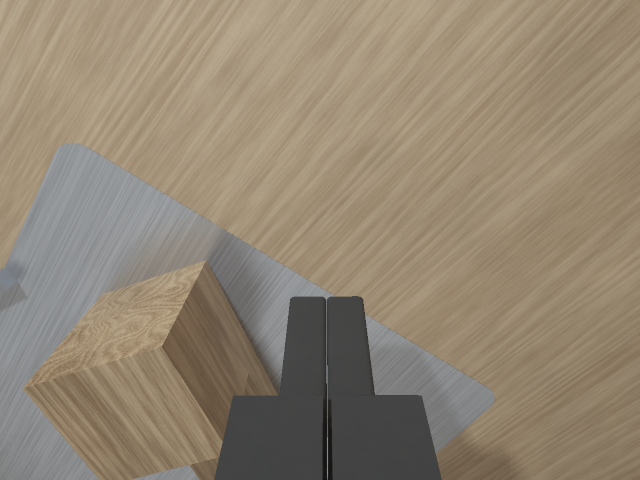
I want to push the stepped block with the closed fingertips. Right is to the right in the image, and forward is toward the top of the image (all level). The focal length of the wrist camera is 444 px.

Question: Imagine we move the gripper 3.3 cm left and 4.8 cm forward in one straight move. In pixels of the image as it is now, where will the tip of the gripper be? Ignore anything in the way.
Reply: [226, 189]

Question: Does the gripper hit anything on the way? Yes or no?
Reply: No

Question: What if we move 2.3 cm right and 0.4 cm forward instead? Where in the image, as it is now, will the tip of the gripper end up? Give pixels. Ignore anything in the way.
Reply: [390, 304]

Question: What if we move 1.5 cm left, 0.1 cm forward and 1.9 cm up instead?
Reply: [283, 340]

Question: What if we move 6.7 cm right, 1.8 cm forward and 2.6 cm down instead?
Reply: [492, 238]

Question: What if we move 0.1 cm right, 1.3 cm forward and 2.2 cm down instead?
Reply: [327, 252]
